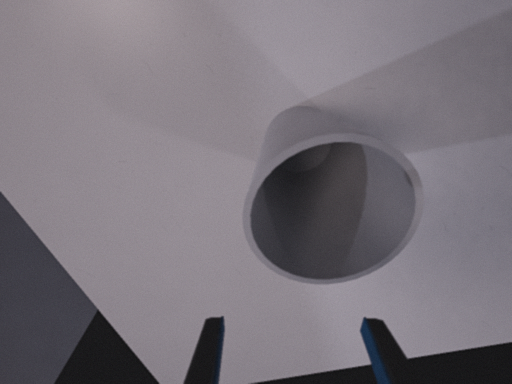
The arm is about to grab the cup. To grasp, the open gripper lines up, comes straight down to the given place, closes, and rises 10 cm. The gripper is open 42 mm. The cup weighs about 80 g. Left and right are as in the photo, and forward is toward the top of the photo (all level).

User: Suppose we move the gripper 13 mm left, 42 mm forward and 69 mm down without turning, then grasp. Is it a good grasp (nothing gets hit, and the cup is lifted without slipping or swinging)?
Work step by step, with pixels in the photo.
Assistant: Open fingertips: (206, 127) and (298, 127)
Their height above the table: 90 mm
Way in: a finger hits the cup at (307, 139).
Answer: No.

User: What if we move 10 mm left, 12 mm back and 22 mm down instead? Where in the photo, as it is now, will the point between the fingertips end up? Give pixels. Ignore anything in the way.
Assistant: (259, 293)

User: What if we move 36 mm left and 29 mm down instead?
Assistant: (195, 258)

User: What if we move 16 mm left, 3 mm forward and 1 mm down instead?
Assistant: (241, 314)
